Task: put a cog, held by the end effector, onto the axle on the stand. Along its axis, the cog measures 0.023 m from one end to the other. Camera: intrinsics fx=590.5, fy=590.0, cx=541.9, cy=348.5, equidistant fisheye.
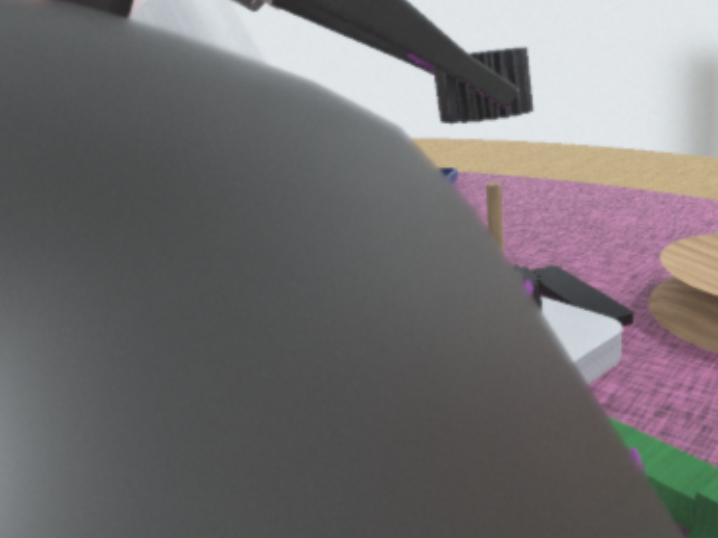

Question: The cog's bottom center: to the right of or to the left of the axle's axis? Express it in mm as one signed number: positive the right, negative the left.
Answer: -1.2

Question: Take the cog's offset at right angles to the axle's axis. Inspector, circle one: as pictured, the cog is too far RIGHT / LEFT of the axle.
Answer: Left
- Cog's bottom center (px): (486, 115)

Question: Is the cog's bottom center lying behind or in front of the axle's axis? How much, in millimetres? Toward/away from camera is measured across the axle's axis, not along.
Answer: Can't tell exactly from this view: somewhere between 7.0 mm in front and 9.0 mm behind. I'd look again from closer, or from another side.
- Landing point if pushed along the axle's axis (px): (490, 184)
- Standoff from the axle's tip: 25.9 mm
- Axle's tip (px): (493, 184)
